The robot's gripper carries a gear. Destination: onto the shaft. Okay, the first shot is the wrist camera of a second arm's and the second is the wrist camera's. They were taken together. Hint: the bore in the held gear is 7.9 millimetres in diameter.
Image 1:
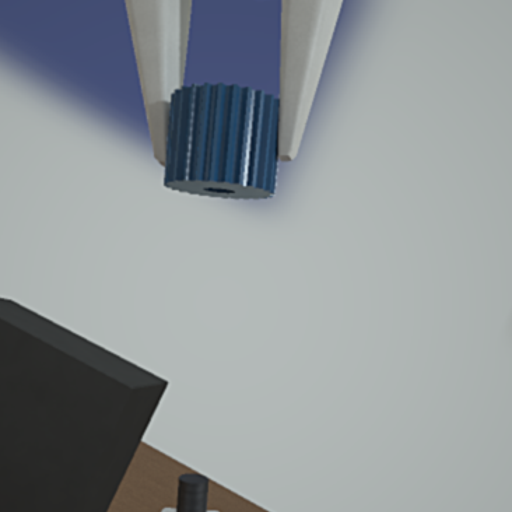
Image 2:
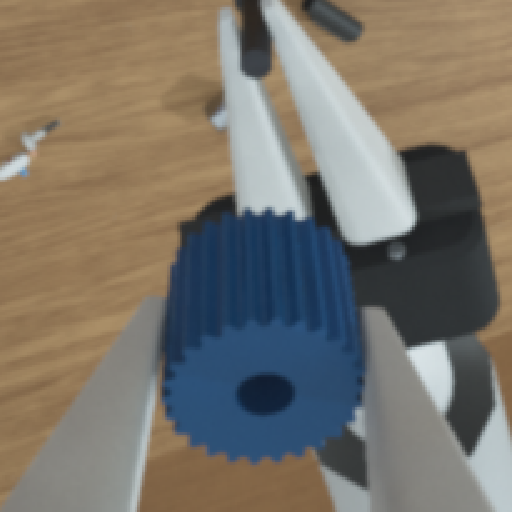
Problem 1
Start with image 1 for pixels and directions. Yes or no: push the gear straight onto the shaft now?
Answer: No. Swing the gear's back end 4° away from the camera, pivoting on its leading end. Shift the gear 1.1 mm left and 0.9 mm toward the camera. Then push it straight on.
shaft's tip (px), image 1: [193, 478]
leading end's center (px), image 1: [219, 190]
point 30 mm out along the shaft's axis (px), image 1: [202, 354]
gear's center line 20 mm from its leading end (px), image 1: [226, 107]
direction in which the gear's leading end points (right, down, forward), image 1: [-0.09, 0.99, 0.07]
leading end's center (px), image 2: [259, 277]
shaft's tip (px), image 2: [255, 64]
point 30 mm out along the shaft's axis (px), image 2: [255, 139]
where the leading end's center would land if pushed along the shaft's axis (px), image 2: [259, 60]
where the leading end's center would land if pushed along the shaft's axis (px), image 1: [198, 477]

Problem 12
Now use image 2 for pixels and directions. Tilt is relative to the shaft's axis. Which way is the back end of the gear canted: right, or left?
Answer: It's canted right.

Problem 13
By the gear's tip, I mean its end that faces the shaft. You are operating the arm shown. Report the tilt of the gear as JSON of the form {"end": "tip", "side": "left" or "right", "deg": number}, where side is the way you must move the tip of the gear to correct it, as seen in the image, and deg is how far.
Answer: {"end": "tip", "side": "right", "deg": 2}
